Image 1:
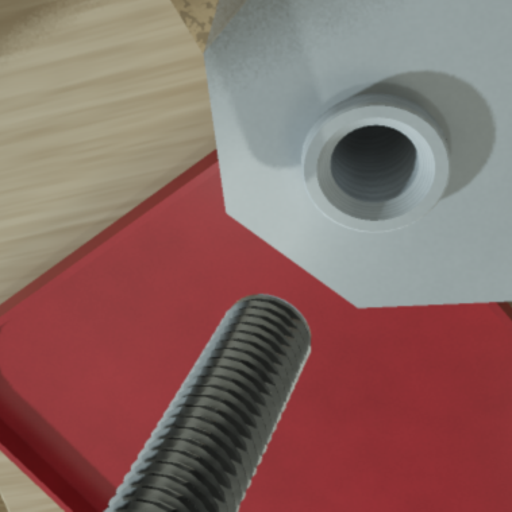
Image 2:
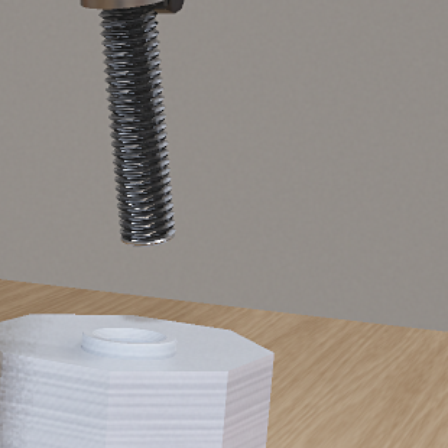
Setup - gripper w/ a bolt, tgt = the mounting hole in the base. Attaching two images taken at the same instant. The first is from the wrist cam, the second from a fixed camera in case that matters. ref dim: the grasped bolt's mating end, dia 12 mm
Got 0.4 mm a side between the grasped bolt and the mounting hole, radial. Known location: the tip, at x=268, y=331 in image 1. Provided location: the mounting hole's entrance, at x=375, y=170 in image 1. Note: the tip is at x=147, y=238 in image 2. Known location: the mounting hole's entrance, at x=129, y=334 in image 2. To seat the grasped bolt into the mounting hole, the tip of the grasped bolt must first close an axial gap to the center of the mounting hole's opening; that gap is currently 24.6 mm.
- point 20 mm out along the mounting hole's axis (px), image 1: x=383, y=239
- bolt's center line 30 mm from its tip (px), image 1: x=189, y=480
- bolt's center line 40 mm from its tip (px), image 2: x=131, y=51
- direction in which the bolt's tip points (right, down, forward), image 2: [0.12, 0.92, 0.37]
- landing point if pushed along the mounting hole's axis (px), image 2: x=139, y=351
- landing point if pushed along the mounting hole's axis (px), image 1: x=275, y=237
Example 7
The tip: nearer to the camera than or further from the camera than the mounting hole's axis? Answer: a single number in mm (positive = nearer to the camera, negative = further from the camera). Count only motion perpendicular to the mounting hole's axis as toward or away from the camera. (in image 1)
-11.2
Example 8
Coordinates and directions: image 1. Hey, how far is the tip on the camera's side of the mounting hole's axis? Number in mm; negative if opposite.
-11.2
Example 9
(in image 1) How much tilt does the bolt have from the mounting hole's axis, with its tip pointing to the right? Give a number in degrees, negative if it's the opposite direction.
14
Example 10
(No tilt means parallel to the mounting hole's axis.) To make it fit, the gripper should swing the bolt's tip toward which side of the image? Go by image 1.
Left
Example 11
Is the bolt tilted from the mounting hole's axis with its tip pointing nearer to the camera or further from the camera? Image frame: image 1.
further
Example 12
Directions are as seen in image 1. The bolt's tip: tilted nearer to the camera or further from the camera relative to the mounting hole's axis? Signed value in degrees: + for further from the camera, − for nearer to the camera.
2
